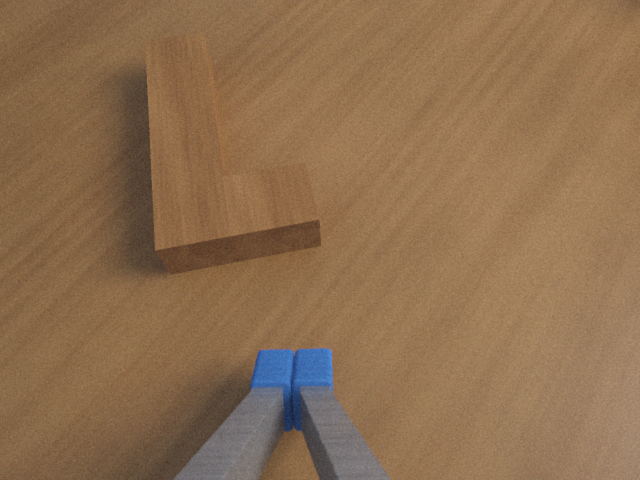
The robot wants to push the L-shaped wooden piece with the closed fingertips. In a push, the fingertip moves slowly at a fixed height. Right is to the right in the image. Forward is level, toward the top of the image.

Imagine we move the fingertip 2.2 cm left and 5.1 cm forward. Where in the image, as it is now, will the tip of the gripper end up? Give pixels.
(226, 205)

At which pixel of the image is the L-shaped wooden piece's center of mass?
(206, 156)

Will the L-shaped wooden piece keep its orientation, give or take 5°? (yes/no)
yes

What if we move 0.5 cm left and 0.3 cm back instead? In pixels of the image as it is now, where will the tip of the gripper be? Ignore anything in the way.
(274, 384)

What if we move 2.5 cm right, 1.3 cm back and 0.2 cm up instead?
(401, 424)
